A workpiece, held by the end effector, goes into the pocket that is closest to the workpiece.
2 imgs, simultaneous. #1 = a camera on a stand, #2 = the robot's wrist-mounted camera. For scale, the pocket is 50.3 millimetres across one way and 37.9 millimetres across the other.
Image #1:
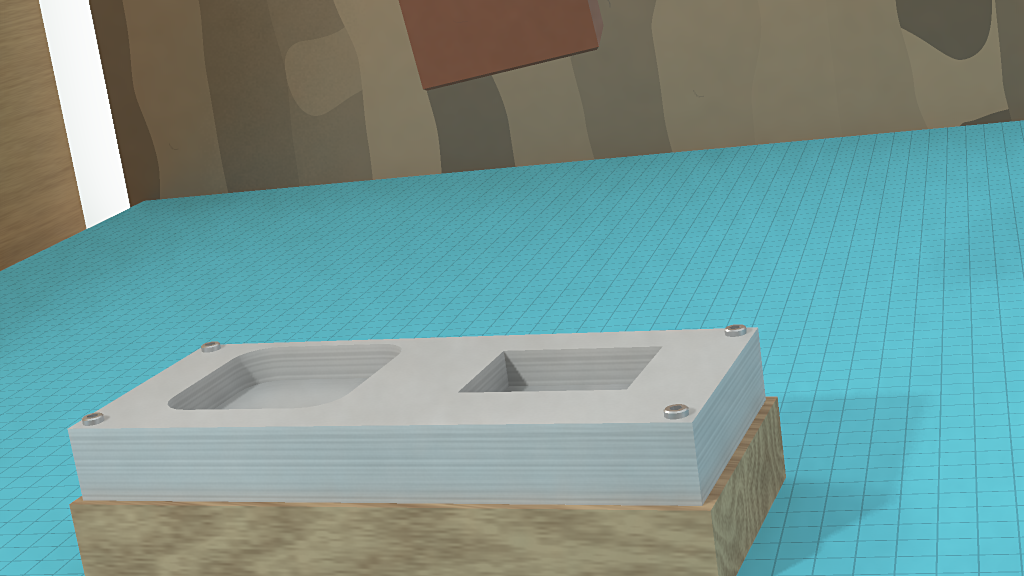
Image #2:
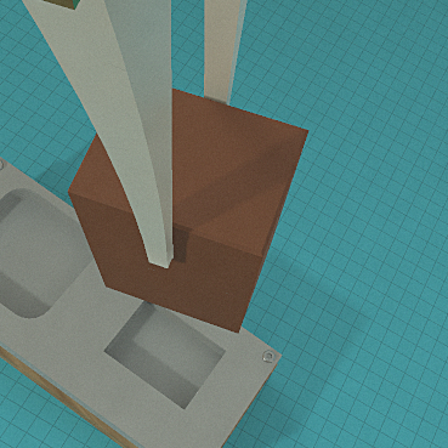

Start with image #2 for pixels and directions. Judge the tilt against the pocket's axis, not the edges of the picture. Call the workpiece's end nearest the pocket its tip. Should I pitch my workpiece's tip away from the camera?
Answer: No.
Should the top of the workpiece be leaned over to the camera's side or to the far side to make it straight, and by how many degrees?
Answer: To the far side, 2 degrees.
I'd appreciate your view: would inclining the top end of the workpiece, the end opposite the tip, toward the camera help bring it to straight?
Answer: No
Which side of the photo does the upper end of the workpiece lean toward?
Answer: The left.
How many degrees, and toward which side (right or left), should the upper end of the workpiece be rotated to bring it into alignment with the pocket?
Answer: 6° to the right
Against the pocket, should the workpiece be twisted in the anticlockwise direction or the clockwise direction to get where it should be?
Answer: clockwise
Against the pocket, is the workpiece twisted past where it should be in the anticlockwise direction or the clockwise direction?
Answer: anticlockwise
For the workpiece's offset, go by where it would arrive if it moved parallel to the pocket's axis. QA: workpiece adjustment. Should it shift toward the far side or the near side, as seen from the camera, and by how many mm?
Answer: Near side, 7.7 mm
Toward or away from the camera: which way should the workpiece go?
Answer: Toward the camera
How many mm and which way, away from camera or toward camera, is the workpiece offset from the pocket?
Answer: 7.7 mm away from the camera.
